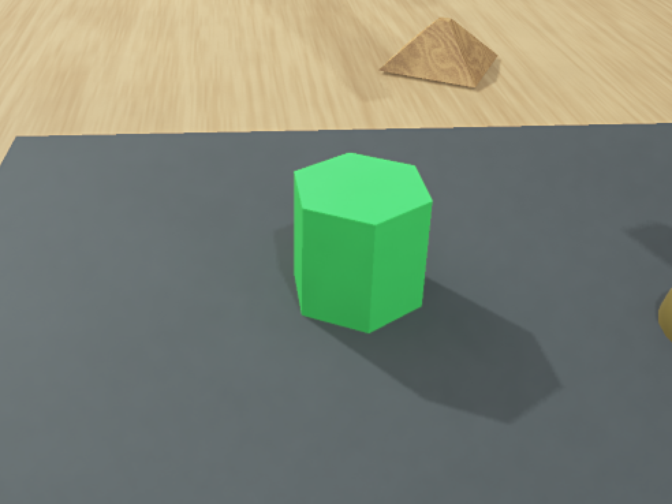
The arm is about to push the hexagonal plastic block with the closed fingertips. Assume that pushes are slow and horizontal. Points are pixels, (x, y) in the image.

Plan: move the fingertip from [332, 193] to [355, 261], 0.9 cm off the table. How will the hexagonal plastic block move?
It slides along with almost no turn.

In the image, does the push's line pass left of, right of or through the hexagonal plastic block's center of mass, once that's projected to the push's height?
Through it
